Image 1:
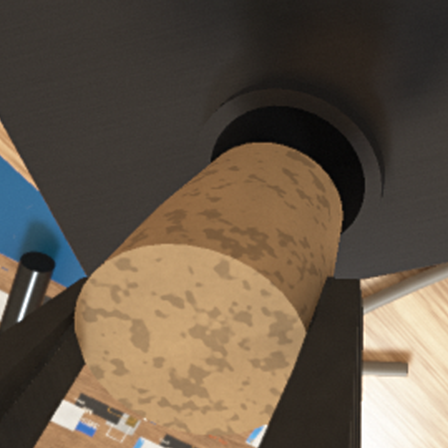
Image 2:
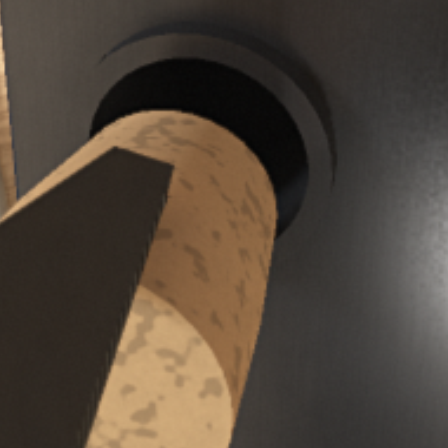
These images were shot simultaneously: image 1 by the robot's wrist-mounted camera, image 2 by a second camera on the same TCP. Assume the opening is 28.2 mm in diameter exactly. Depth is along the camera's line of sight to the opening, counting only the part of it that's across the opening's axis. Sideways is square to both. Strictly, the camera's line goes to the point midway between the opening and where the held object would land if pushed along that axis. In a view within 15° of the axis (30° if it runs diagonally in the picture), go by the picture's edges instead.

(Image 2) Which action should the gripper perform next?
It's lined up and straight, so guide it straight in.
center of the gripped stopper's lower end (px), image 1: [271, 209]
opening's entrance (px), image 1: [287, 180]
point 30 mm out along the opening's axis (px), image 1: [241, 261]
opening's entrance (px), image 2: [199, 163]
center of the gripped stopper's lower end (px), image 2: [176, 205]
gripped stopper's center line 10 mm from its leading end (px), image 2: [154, 244]
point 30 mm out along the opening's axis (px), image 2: [134, 279]
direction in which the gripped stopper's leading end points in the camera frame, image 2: [0.02, -0.50, 0.86]
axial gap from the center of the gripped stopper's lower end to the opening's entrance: 1.21 cm
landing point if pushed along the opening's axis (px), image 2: [199, 163]
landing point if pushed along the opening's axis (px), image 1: [288, 180]
